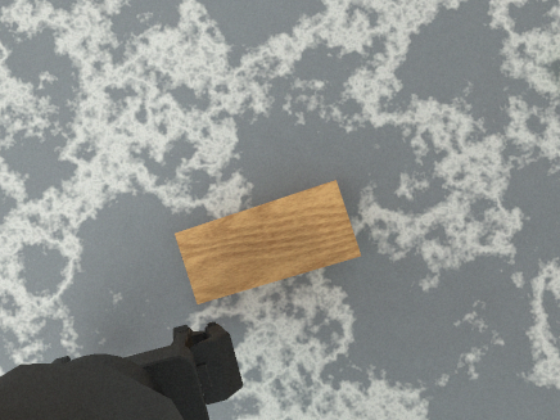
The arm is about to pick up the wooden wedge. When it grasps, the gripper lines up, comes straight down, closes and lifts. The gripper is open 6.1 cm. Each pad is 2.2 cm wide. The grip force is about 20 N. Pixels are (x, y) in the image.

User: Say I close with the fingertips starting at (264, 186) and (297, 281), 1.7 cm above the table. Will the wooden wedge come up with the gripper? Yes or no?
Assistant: Yes
